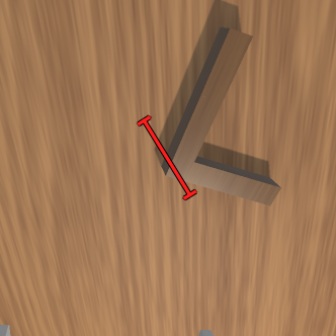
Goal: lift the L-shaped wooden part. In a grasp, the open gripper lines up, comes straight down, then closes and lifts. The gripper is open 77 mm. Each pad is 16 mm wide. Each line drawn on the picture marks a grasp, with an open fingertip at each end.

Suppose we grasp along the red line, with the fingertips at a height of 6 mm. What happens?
It slips out as the fingers close.
